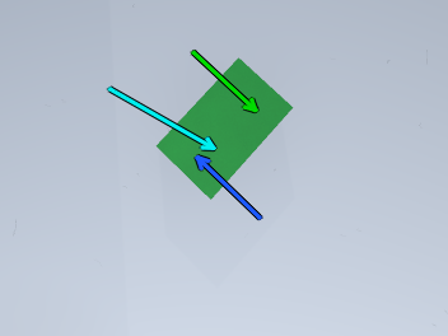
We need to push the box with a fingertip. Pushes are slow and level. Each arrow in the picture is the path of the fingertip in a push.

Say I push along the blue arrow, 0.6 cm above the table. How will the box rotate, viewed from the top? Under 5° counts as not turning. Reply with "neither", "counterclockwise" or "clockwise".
clockwise
